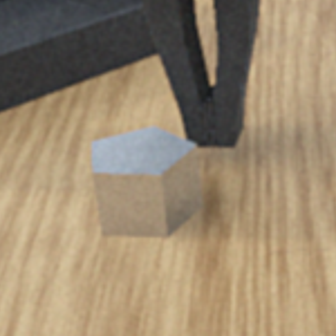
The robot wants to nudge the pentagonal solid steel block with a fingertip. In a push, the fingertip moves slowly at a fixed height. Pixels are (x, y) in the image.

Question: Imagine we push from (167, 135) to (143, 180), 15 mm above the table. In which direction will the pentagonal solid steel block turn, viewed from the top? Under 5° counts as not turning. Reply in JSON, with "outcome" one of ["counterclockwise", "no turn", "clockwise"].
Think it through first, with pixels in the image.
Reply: In the image, it goes mostly down.
The center of mass is at (143, 182).
The push's line passes through the center of mass.
Pushing down, through the center of mass, slides it with almost no turn.
Answer: {"outcome": "no turn"}
